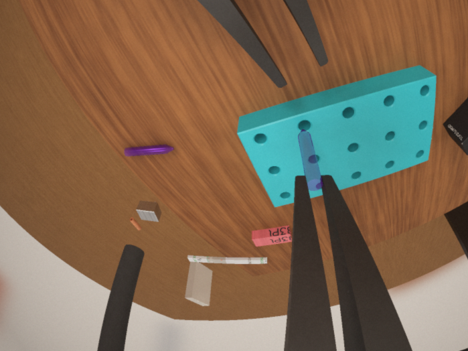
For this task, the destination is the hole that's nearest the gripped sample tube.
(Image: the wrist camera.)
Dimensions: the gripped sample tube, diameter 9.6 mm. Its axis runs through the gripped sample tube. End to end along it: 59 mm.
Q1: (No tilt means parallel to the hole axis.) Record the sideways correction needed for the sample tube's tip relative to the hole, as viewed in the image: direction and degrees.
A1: Left, 2°

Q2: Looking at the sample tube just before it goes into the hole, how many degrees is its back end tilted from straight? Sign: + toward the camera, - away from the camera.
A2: +2°

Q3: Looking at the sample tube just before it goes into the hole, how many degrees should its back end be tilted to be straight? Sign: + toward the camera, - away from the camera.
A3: -2°

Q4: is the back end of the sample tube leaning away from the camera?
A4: no

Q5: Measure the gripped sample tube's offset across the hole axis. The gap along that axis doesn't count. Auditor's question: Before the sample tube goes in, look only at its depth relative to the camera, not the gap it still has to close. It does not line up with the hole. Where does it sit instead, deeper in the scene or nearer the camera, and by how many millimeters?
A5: Nearer the camera, 1.5 mm

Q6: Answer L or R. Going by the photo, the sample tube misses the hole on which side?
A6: L

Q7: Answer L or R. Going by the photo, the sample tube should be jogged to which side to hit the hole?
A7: R
